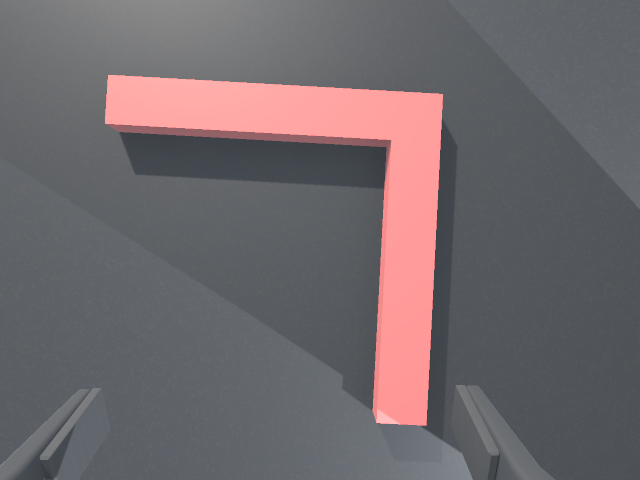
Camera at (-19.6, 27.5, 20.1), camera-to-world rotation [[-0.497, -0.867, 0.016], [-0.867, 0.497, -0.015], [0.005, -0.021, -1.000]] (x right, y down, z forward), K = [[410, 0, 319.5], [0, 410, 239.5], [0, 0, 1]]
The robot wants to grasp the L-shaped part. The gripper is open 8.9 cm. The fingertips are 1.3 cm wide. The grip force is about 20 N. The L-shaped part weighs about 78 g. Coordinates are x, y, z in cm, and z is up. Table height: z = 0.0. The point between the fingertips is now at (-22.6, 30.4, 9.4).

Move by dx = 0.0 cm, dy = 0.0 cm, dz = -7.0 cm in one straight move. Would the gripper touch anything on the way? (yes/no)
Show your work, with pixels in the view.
Path of the gripper's tip: (280, 406) to (295, 343)
Height above the table: 9.4 cm to 2.5 cm
Nothing is in the way.
Answer: no

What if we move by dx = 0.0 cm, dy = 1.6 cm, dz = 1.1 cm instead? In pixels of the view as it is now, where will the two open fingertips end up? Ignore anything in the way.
(20, 463) and (407, 459)

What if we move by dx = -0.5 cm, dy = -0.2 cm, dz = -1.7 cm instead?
(152, 397) and (448, 394)

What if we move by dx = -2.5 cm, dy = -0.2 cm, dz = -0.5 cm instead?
(168, 476) and (497, 473)

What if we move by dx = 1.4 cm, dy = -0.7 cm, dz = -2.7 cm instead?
(147, 327) and (421, 325)
